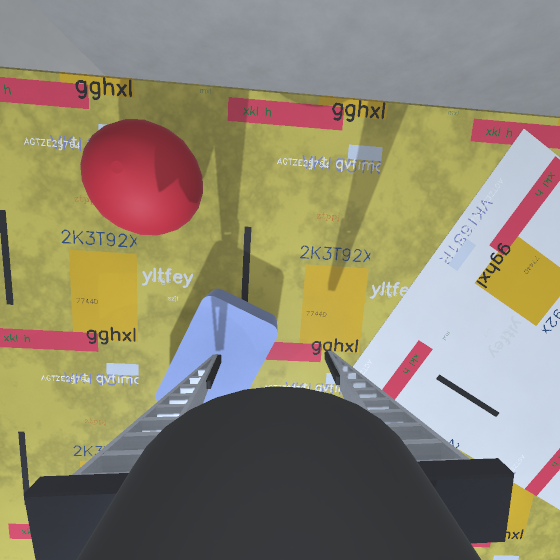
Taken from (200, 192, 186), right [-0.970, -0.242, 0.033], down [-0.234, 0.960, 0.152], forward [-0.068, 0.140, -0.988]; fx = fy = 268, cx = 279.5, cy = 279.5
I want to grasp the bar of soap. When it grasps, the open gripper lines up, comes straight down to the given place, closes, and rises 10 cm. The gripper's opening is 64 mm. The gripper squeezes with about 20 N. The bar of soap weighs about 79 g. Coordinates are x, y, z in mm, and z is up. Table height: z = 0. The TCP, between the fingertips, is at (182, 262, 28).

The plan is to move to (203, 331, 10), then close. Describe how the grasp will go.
The fingers miss it, and close on air.

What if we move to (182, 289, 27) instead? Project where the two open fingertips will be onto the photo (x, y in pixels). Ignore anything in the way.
(212, 397) and (313, 393)

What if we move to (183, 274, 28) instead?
(215, 375) and (317, 372)

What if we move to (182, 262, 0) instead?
(228, 341) and (316, 338)

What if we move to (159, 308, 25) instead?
(241, 428) and (337, 424)

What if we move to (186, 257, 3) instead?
(224, 335) and (314, 332)

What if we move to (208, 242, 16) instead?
(190, 313) and (289, 311)

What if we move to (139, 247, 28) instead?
(294, 350) and (396, 347)
